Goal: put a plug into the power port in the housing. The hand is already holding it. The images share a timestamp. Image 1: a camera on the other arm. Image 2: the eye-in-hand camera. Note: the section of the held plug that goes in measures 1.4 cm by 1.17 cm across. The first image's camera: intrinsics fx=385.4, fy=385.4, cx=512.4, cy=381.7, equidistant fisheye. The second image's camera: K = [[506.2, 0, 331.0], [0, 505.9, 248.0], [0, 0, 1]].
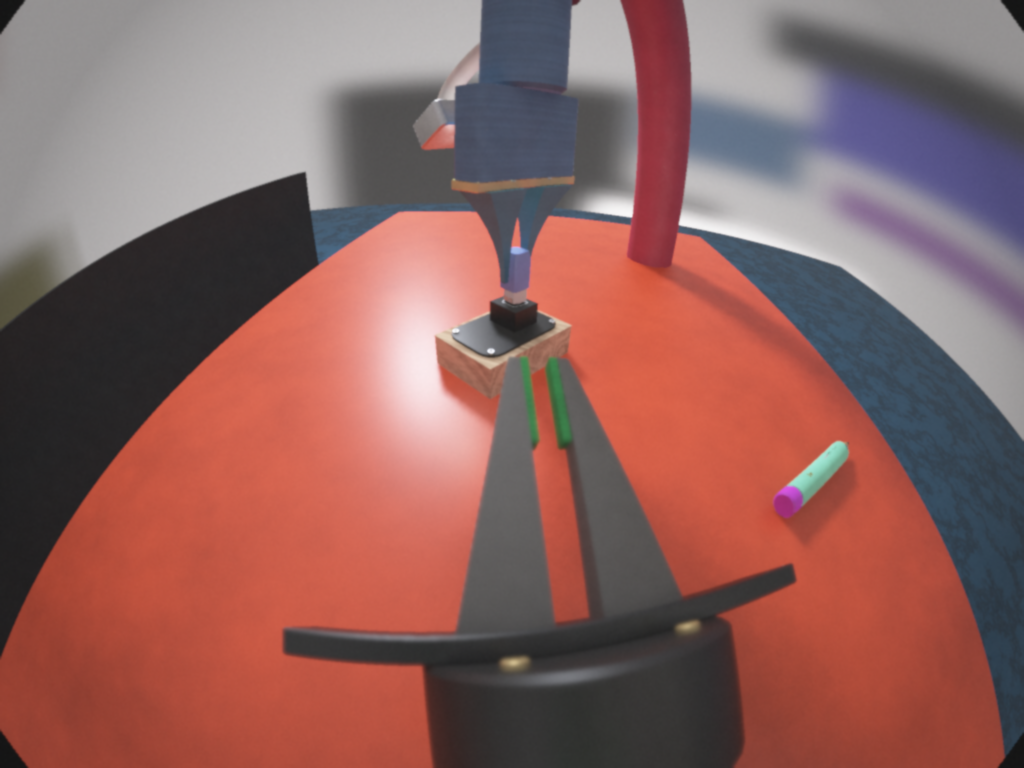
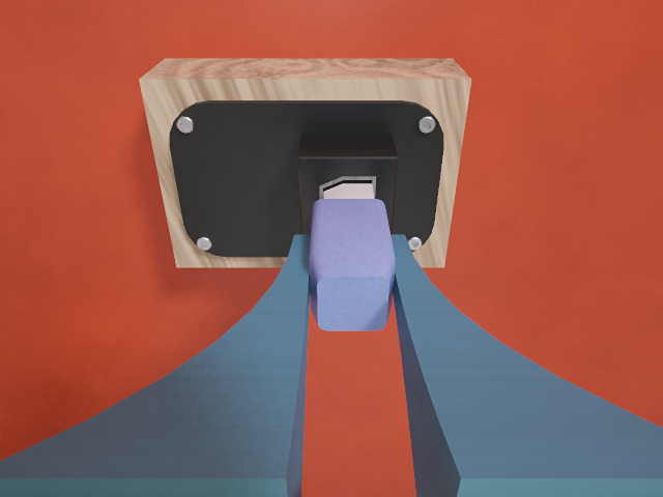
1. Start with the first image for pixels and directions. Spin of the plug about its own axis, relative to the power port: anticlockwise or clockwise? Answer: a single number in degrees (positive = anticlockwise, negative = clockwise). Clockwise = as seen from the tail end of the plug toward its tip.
0

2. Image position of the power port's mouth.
(513, 301)

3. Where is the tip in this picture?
(513, 299)

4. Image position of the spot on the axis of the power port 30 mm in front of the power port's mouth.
(515, 262)

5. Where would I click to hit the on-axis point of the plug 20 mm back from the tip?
(515, 274)

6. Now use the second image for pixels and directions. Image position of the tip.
(347, 208)

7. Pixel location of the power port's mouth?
(347, 206)

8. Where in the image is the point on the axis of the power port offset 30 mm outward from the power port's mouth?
(351, 275)

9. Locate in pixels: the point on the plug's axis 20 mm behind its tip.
(349, 252)

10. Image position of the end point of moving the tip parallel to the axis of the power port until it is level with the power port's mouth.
(347, 205)

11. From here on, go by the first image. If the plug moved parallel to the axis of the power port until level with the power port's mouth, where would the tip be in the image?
(513, 301)
